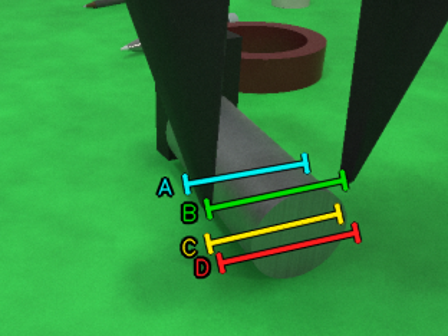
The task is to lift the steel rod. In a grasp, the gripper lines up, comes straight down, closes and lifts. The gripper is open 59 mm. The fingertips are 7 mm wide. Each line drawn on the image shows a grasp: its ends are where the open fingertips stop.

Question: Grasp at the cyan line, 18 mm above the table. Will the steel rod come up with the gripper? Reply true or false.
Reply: true
